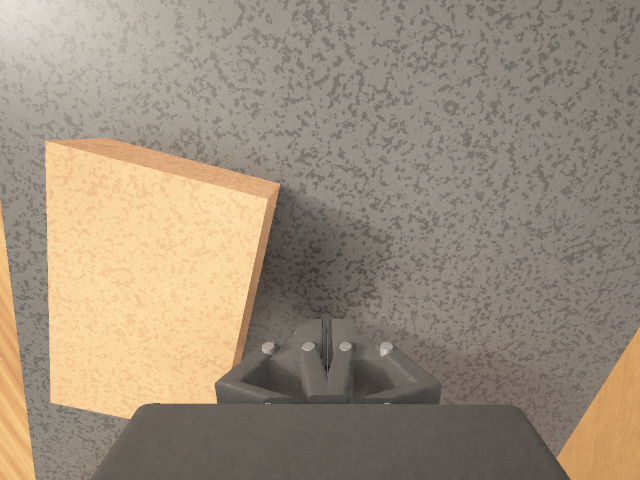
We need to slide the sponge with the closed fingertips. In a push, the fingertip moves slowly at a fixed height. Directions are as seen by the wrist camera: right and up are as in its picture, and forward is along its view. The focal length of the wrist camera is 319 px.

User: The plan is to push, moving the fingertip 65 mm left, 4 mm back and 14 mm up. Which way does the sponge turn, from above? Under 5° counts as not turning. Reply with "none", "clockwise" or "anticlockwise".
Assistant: clockwise

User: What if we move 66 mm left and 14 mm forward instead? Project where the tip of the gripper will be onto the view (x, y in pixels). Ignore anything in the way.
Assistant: (191, 329)

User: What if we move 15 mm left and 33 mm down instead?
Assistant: (293, 412)

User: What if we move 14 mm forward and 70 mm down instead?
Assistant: (326, 471)

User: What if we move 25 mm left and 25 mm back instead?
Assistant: (260, 359)
